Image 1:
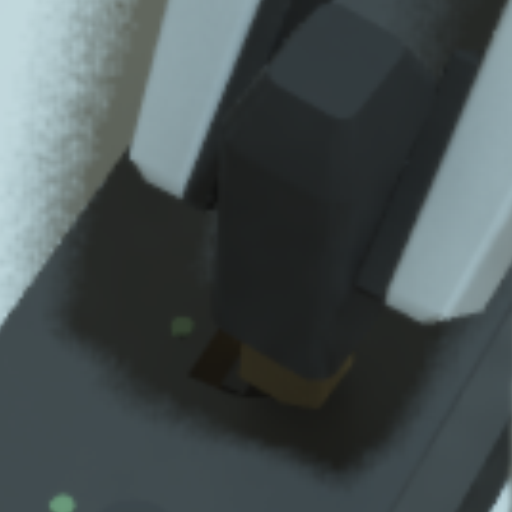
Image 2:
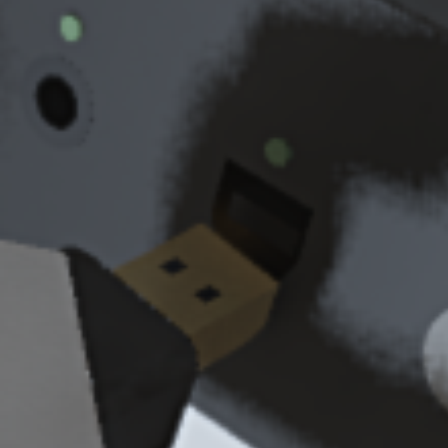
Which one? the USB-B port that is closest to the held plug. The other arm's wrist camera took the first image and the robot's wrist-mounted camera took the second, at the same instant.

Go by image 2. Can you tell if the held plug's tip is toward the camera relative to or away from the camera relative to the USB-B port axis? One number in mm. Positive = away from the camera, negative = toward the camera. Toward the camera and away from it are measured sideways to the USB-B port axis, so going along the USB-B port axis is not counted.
3.6

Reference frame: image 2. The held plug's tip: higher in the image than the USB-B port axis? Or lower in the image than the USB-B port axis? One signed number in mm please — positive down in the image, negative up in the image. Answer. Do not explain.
3.2

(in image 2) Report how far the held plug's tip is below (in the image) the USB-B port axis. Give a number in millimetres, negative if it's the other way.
3.2

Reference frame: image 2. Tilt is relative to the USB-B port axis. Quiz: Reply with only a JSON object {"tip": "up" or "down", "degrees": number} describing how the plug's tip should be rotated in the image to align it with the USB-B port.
{"tip": "down", "degrees": 2}

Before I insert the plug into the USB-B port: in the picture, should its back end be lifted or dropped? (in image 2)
Lifted

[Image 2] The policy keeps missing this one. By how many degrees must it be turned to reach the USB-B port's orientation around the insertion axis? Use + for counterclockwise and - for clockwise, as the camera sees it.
5°

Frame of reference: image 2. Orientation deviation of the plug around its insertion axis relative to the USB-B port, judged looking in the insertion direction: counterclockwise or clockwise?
clockwise

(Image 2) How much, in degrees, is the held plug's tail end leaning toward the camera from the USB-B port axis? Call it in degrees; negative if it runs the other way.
-6

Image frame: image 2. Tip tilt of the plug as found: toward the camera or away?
As found, the tip is tilted 6° toward the camera.
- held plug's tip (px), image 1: (300, 365)
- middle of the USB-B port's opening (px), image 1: (249, 356)
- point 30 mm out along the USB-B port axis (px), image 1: (238, 140)
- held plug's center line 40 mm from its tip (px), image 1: (331, 102)
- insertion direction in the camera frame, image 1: [-0.03, 0.57, 0.82]
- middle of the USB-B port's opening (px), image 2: (256, 227)
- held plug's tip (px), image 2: (230, 287)
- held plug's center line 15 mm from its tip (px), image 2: (92, 365)
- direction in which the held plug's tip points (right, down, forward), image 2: [0.73, -0.42, 0.54]
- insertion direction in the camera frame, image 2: [0.69, -0.37, 0.62]
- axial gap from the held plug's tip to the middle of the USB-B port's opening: 1.5 mm
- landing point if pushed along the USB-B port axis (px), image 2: (242, 281)
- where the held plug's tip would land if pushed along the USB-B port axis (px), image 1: (300, 376)
